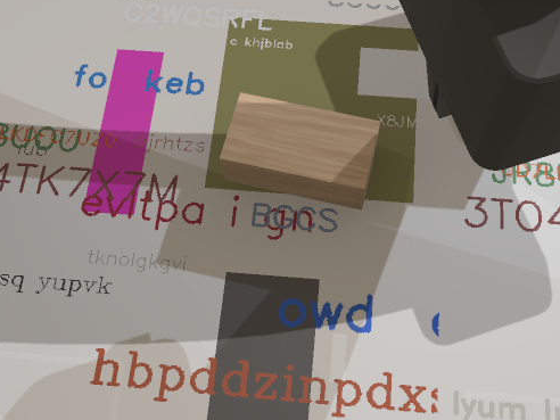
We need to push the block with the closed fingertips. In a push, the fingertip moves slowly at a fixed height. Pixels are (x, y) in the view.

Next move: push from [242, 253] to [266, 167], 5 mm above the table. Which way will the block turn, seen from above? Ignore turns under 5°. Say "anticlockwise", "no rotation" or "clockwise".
clockwise
